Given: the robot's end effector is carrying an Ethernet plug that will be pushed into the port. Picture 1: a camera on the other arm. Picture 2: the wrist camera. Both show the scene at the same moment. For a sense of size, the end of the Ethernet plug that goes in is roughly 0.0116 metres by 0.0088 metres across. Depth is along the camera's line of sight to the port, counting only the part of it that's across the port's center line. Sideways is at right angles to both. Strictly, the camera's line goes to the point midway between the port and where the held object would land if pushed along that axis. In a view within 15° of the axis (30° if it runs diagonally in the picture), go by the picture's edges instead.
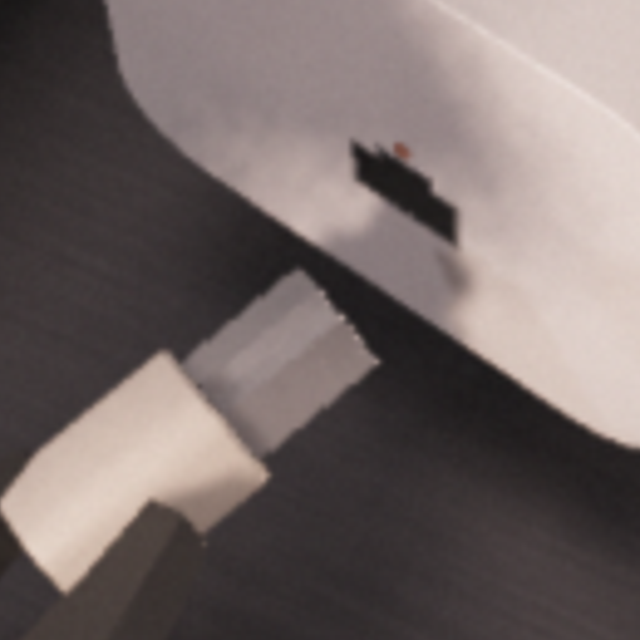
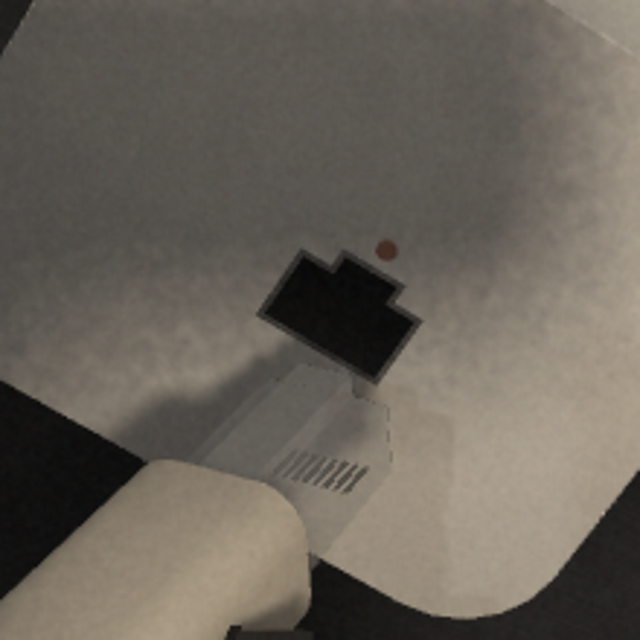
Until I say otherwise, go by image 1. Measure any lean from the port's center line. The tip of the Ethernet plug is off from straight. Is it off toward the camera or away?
toward
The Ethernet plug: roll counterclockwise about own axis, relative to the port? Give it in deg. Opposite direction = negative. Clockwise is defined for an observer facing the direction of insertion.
34.1
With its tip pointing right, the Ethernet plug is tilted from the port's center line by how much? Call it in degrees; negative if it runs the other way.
9.6
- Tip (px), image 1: (337, 314)
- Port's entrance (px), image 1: (405, 194)
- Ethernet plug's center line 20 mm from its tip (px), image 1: (178, 445)
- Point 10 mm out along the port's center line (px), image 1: (342, 265)
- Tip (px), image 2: (331, 422)
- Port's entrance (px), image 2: (339, 317)
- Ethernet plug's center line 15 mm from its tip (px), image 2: (227, 536)
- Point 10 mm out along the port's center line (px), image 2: (315, 375)
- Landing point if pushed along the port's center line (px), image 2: (364, 334)
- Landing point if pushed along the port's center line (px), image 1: (428, 210)
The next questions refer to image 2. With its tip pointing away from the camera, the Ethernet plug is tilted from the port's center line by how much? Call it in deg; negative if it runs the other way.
-9.5
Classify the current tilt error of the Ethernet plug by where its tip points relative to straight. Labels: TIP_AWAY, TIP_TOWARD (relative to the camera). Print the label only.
TIP_TOWARD
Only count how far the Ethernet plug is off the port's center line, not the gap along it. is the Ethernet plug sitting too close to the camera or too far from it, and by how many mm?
too far from the camera, 0.7 mm
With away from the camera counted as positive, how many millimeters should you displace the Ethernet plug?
-0.7 mm
